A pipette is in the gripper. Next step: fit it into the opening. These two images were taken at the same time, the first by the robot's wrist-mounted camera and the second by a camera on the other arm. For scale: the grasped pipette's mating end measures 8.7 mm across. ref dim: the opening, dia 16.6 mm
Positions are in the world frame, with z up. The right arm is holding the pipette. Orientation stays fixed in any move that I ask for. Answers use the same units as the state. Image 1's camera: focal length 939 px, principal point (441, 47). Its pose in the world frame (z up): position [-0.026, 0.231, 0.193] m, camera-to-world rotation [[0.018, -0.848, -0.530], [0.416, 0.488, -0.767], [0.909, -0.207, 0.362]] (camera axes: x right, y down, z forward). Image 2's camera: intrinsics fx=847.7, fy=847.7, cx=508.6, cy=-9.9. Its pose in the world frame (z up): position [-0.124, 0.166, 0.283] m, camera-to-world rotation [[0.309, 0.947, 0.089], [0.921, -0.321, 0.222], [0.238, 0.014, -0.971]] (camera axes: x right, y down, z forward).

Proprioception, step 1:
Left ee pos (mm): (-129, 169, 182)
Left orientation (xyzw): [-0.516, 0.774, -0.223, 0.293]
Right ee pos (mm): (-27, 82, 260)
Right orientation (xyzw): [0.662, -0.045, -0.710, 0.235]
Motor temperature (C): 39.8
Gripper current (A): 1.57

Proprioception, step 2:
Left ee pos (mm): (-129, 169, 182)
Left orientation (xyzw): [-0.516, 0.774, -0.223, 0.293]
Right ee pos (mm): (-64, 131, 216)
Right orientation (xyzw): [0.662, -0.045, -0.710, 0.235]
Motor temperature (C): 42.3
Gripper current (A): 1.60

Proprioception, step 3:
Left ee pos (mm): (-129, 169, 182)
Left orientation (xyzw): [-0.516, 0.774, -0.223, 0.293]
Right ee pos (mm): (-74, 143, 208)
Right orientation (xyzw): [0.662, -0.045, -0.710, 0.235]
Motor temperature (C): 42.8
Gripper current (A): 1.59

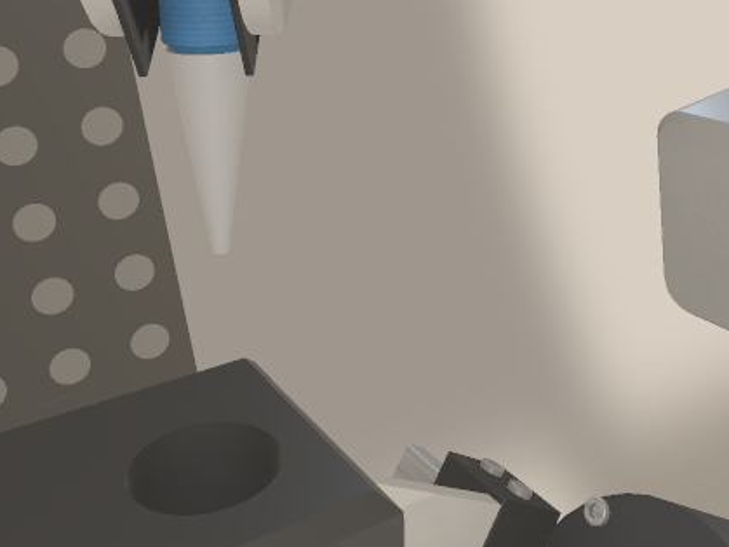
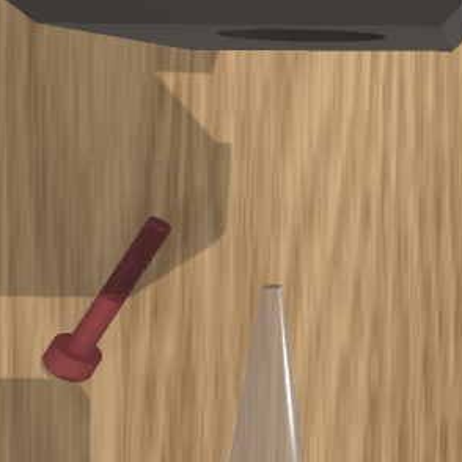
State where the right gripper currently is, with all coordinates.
(-74, 143, 208)

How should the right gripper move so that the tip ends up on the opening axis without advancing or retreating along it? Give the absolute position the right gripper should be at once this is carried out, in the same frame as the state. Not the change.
(-73, 145, 205)
